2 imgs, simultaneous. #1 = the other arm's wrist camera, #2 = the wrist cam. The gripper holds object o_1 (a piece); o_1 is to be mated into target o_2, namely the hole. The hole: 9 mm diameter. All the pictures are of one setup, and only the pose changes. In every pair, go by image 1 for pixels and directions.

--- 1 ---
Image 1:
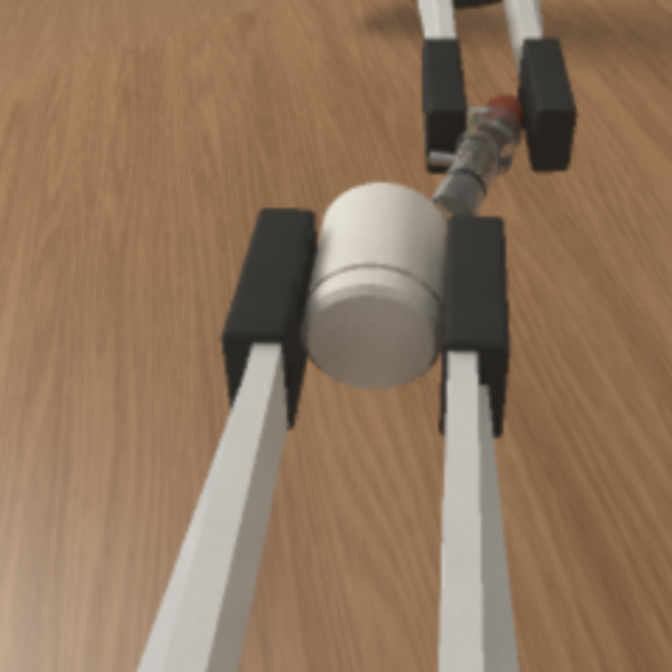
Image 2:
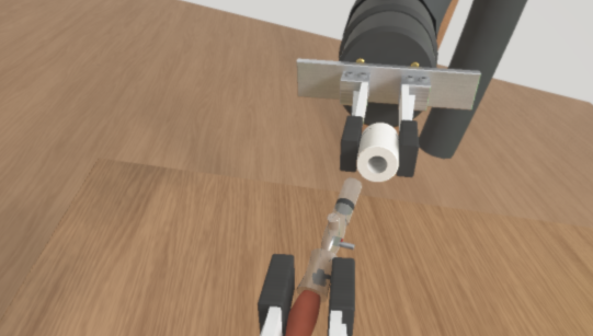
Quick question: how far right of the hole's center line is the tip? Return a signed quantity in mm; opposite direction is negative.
+9.7
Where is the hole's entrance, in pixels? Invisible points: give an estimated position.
[384, 232]
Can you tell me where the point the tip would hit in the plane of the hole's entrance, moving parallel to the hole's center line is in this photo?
[447, 257]

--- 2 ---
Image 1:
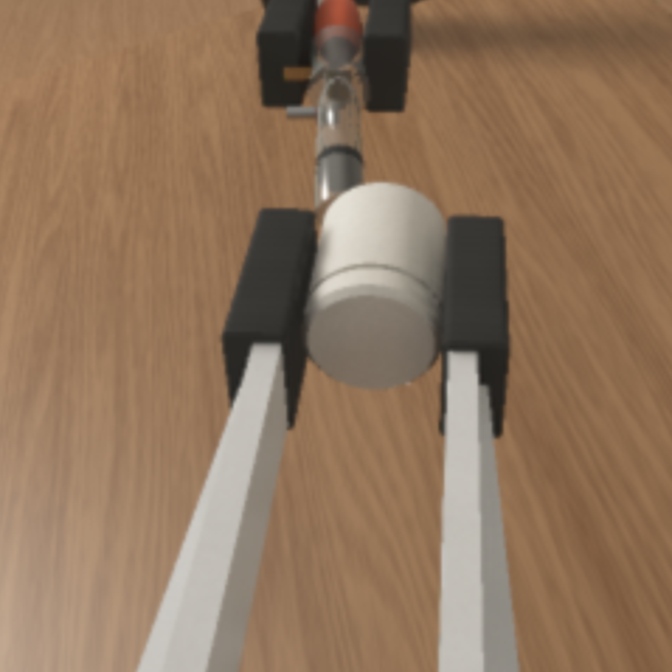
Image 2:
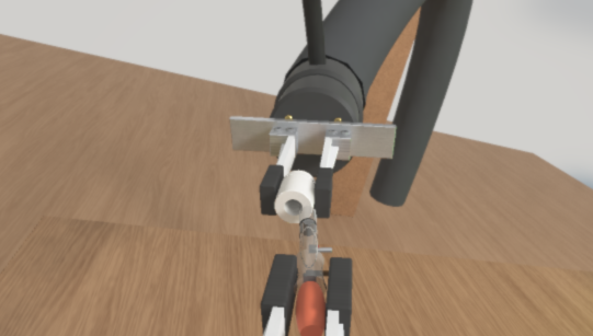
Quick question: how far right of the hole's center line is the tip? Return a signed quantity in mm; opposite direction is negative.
-7.0
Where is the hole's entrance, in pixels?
[384, 232]
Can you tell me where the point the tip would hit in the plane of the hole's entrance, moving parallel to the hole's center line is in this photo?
[337, 231]

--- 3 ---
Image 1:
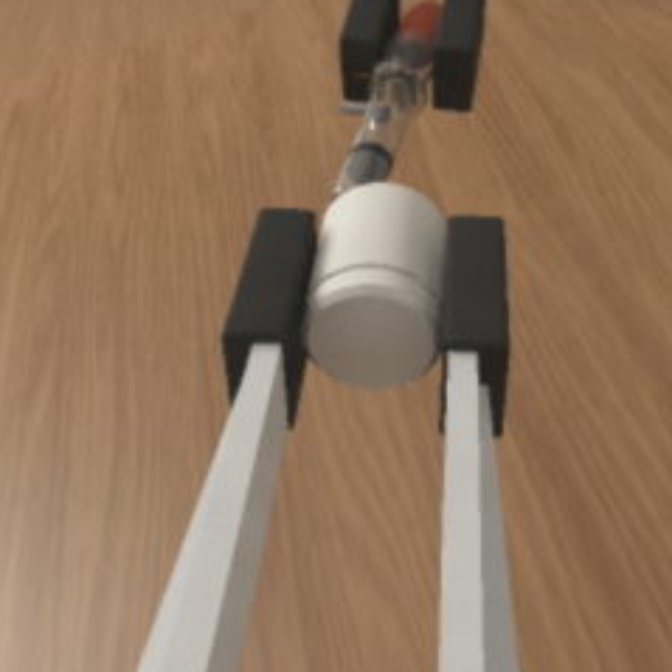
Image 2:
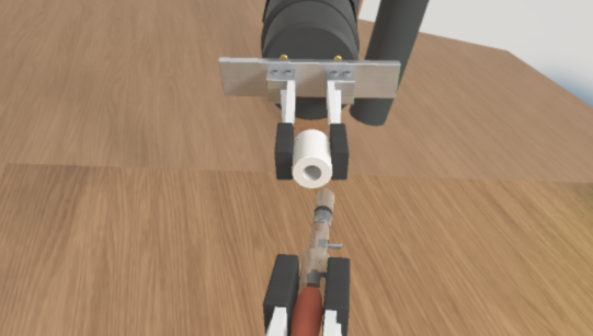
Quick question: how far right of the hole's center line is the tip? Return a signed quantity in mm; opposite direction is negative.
-5.6
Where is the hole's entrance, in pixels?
[384, 232]
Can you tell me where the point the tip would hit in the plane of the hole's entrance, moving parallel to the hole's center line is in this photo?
[344, 251]

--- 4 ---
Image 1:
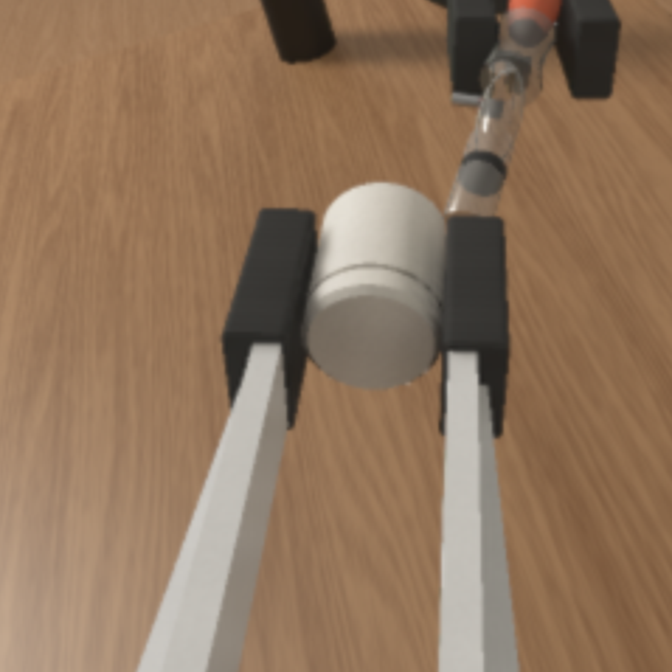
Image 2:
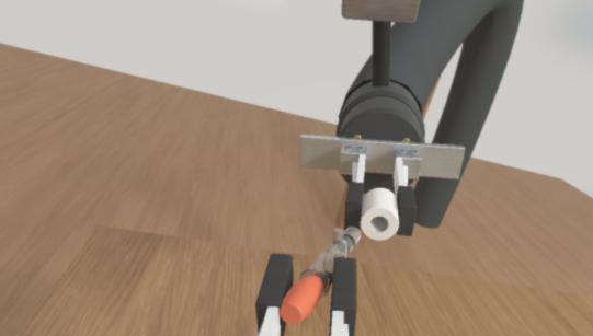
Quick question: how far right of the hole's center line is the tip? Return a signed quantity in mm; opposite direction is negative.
+12.3
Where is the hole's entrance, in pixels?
[384, 232]
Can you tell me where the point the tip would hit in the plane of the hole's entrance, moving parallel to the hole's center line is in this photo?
[465, 252]
